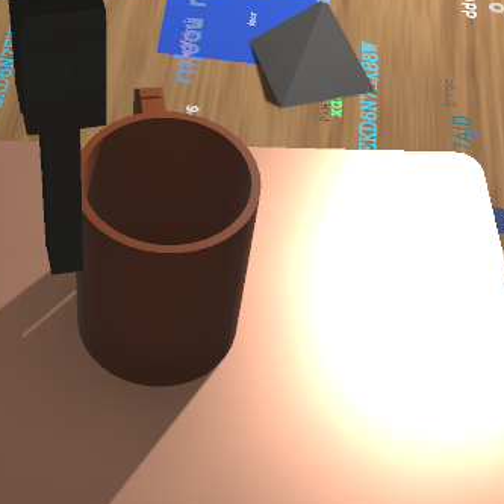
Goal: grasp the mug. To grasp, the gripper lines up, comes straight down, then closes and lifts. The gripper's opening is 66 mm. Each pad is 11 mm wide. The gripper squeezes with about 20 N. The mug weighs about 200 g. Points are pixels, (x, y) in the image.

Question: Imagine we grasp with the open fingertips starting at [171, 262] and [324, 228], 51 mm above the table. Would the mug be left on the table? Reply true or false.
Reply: false
